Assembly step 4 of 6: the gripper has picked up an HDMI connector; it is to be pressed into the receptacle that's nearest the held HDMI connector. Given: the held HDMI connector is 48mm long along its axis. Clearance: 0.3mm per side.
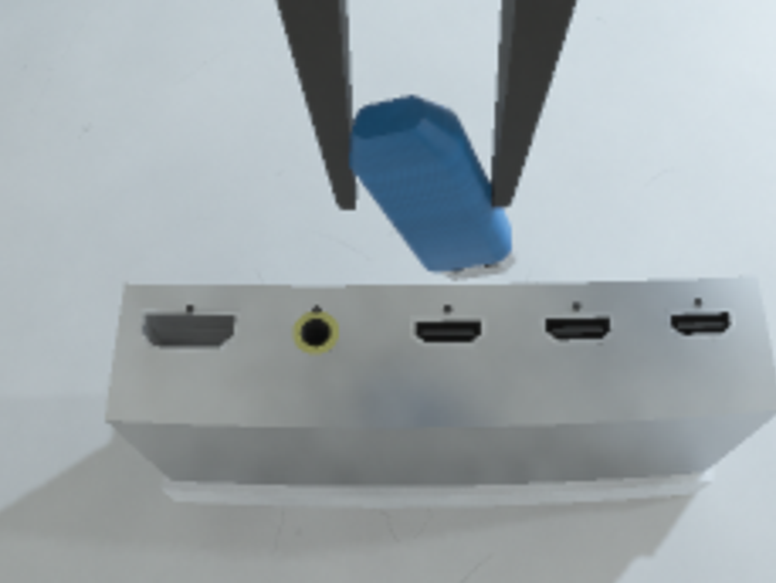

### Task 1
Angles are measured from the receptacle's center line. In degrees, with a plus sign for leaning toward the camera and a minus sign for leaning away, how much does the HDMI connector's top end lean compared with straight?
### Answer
+3.3°
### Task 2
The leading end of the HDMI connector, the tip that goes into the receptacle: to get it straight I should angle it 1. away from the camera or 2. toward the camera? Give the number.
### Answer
2
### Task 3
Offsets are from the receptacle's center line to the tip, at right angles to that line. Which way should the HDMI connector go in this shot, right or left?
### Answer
It should go left.
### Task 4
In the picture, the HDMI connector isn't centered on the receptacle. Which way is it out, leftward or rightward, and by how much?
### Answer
Rightward, 5 mm
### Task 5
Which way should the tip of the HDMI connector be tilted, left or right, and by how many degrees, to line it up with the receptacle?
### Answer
Left, 18.6 degrees
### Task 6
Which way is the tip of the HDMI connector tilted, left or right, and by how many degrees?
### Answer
Right, 18.6 degrees
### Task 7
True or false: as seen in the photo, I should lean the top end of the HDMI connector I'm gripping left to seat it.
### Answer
False
